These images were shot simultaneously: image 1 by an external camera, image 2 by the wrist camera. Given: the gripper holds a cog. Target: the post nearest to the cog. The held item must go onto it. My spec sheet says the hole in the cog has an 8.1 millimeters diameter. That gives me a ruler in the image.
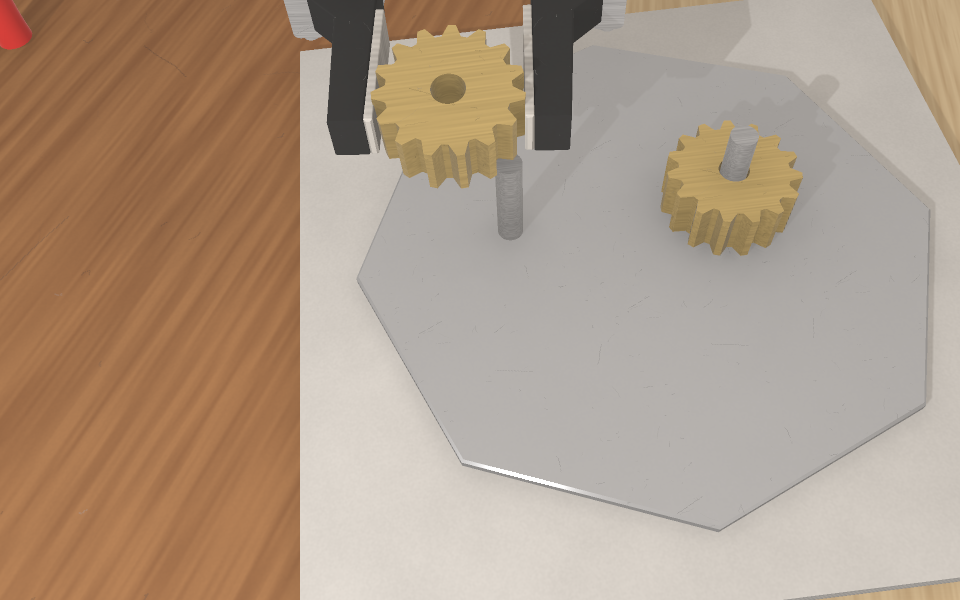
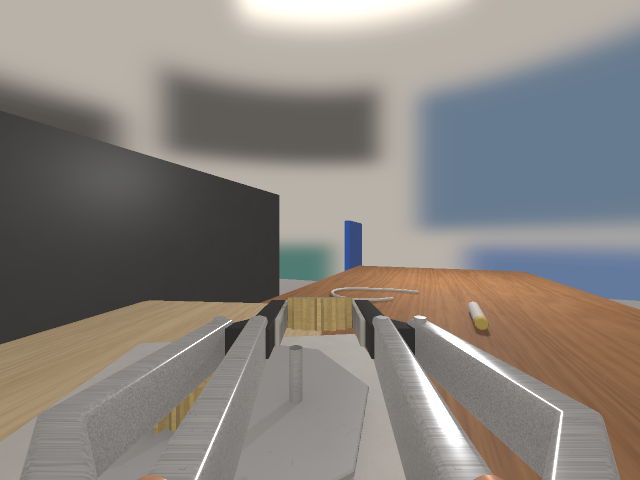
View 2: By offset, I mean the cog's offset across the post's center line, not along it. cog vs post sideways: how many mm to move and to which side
13 mm, left
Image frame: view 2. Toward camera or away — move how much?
3 mm away from the camera.
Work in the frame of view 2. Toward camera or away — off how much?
3 mm toward the camera.
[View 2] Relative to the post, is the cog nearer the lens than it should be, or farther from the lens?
Nearer
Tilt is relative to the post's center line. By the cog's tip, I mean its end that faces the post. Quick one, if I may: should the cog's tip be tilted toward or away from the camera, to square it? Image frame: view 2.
Away
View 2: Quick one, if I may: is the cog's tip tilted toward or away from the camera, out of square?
Toward
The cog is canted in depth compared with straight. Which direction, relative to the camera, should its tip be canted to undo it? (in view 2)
Away from the camera
